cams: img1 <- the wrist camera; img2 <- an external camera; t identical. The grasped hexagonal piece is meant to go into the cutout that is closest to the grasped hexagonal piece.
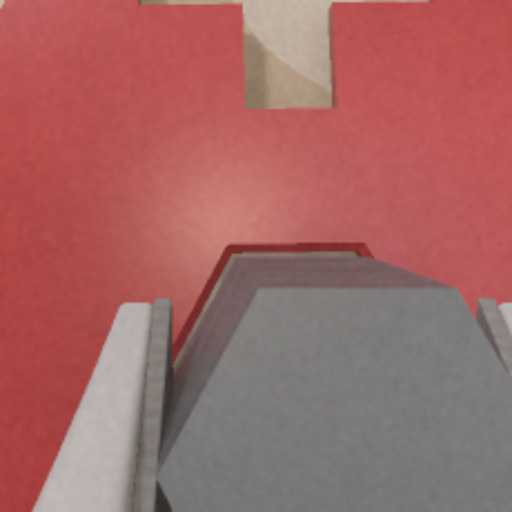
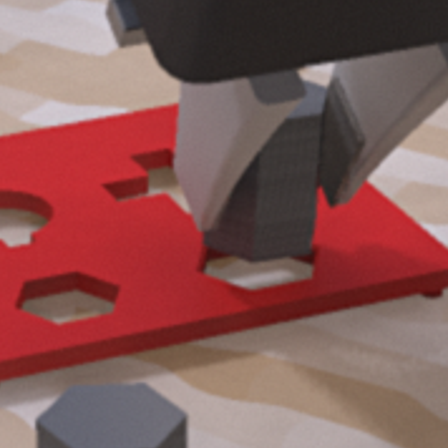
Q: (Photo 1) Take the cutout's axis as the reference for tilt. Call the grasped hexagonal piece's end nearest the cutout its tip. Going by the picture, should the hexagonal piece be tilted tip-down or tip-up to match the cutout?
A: tip-down
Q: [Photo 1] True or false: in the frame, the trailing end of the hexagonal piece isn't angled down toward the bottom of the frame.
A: False
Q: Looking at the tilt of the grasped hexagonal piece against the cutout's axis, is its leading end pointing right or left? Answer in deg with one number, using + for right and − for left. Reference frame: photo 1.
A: -2
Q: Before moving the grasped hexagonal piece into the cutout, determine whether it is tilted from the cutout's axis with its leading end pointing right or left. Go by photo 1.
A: Left
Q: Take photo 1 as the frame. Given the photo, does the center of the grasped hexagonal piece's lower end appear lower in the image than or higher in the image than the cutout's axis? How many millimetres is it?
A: 0 mm
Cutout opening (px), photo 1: (300, 370)
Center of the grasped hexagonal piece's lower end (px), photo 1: (304, 379)
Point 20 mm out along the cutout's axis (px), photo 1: (318, 404)
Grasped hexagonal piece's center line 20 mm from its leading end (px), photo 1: (333, 426)
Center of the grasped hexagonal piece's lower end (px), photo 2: (259, 234)
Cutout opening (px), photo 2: (258, 258)
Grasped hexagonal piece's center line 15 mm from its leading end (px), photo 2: (263, 174)
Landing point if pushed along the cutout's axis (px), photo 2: (258, 258)
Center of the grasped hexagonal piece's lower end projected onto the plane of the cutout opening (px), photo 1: (300, 370)
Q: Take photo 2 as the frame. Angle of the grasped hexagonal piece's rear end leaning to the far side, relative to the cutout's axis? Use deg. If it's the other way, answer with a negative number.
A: -1
